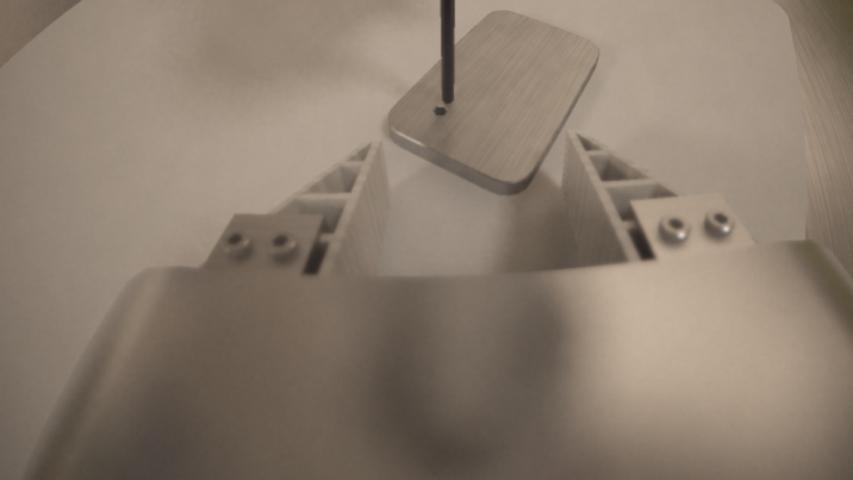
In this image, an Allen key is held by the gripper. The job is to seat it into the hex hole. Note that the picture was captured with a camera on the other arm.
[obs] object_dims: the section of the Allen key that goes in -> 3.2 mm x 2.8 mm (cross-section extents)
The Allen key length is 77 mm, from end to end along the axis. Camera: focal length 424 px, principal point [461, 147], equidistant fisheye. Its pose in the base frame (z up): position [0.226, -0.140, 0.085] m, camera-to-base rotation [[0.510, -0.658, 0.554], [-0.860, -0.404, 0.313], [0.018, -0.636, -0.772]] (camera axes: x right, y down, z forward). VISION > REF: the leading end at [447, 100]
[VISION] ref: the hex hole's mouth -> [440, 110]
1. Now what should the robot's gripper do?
Move the Allen key 2.0 mm left and 2.5 mm to the near side. Then push it straight in.

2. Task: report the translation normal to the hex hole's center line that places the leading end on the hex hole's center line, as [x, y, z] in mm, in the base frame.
[-3.1, 0.3, 0.0]

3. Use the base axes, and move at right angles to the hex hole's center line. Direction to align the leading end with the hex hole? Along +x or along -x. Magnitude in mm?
3.1 mm -x

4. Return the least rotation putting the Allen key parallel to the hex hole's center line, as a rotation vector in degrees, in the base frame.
[0, 0, 0]
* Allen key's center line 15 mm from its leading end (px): [447, 55]
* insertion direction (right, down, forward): [-0.02, 0.64, 0.77]
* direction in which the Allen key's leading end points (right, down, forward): [-0.02, 0.64, 0.77]
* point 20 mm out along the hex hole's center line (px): [439, 49]
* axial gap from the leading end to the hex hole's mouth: 1.1 mm
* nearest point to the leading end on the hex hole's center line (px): [440, 107]
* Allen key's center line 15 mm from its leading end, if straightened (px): [447, 55]
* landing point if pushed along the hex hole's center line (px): [447, 103]
